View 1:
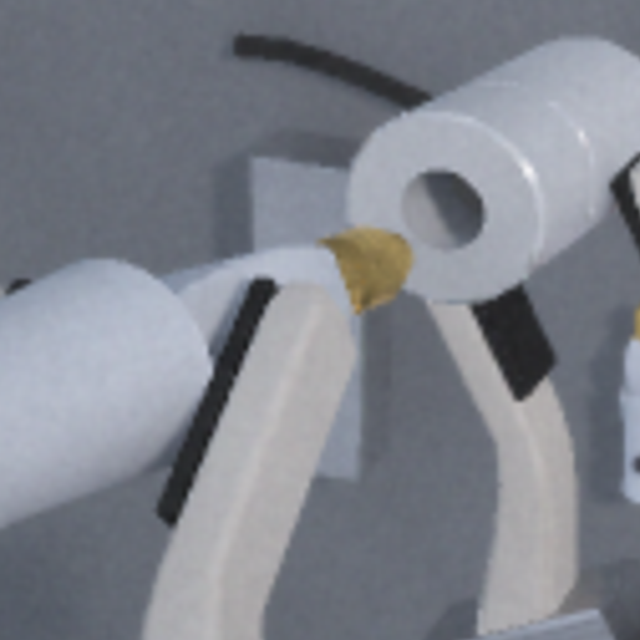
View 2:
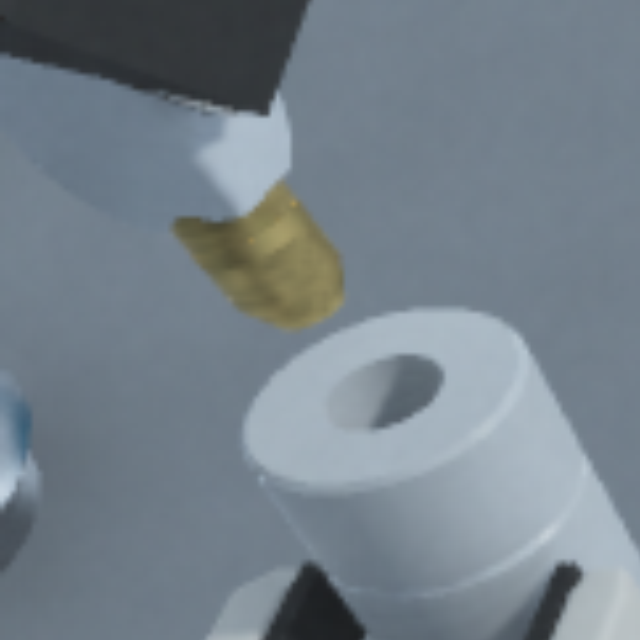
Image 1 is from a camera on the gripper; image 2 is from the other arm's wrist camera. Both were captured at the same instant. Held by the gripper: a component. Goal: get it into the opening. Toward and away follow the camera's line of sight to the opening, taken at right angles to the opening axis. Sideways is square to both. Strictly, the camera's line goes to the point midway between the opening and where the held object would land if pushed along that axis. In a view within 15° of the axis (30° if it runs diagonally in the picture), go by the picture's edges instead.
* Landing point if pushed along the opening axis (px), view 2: [371, 404]
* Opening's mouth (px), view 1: [442, 210]
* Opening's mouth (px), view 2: [384, 392]

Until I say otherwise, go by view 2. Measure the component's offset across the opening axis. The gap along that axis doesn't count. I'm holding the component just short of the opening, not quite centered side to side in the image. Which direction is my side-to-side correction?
Rightward.

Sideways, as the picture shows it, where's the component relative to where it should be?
Too far left
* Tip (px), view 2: [312, 310]
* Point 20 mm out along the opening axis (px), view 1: [274, 314]
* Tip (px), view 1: [393, 255]
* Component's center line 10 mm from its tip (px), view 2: [181, 149]
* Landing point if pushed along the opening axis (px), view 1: [444, 223]
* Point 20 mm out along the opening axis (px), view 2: [195, 87]

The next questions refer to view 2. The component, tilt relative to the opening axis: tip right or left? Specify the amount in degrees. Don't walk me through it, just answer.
6° right

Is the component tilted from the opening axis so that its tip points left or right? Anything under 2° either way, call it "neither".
Right
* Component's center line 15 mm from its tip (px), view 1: [205, 331]

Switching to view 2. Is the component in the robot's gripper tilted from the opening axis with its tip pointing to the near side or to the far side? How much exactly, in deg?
12° to the near side
